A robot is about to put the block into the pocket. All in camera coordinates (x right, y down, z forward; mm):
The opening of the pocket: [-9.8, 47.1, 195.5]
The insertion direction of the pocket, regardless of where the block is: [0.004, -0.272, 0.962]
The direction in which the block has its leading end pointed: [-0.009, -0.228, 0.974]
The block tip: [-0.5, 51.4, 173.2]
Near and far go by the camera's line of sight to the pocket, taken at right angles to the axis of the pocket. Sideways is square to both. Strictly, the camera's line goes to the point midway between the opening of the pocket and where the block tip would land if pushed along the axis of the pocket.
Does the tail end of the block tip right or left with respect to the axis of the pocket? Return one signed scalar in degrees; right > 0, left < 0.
1
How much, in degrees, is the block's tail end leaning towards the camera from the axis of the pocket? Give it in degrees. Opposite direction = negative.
3
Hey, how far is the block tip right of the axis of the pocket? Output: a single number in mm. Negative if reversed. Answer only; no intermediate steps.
9.3
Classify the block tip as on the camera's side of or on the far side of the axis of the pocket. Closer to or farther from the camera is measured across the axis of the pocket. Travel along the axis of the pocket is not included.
camera's side
